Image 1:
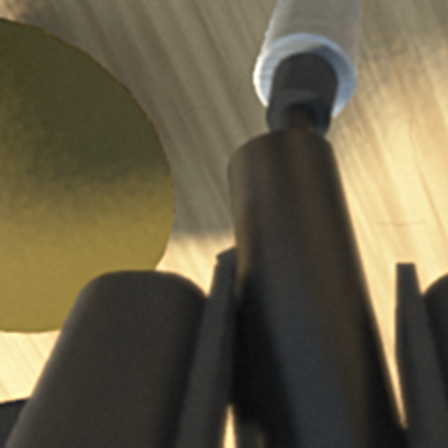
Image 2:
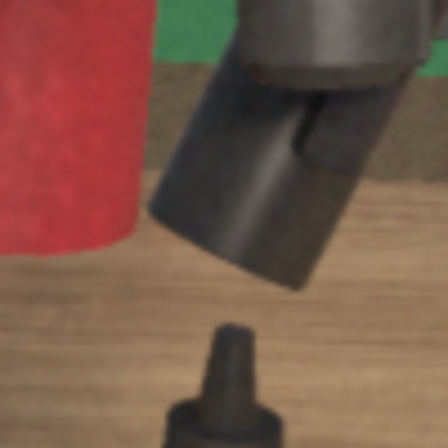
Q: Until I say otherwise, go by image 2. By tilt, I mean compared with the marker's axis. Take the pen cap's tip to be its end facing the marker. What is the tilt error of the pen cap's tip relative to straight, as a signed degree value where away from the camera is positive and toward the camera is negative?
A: -12°
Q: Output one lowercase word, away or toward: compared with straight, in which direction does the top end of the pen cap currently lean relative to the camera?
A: away
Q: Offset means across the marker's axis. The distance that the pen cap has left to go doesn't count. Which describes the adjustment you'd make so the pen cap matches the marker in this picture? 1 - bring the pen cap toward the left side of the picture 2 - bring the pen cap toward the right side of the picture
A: 2
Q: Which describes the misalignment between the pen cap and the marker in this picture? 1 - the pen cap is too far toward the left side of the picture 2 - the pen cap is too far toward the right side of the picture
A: 1
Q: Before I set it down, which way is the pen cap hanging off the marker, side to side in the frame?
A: Left
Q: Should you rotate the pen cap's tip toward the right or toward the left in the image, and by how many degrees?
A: Toward the right, 21°
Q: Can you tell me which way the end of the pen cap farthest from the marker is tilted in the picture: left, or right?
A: Right
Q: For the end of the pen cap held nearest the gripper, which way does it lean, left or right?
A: right
